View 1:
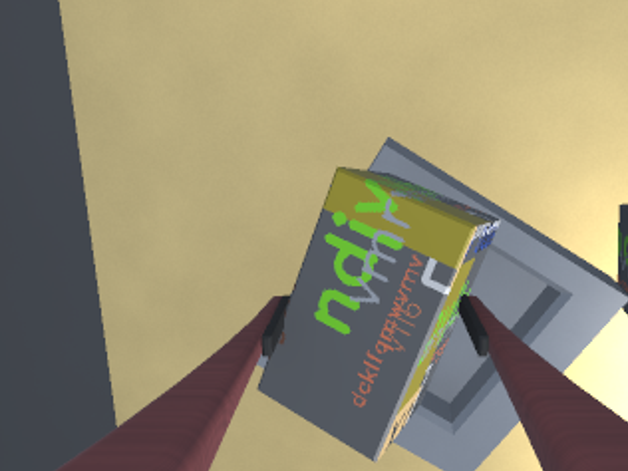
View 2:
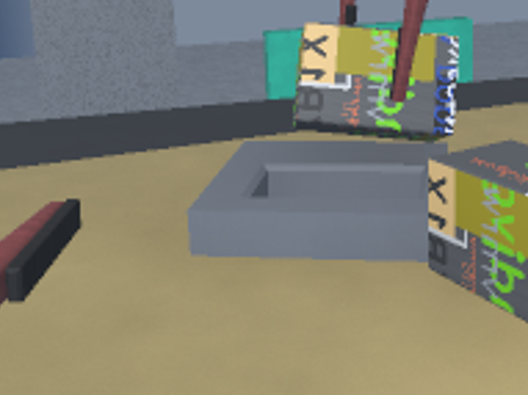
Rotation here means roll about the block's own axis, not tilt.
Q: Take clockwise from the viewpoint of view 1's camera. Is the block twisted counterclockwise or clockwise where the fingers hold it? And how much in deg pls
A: 22° clockwise
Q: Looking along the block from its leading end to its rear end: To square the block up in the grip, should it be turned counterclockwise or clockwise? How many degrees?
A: 22° clockwise
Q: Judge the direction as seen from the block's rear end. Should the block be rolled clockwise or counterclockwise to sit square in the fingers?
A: Counterclockwise
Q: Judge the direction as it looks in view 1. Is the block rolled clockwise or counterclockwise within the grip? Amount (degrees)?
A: 22° clockwise
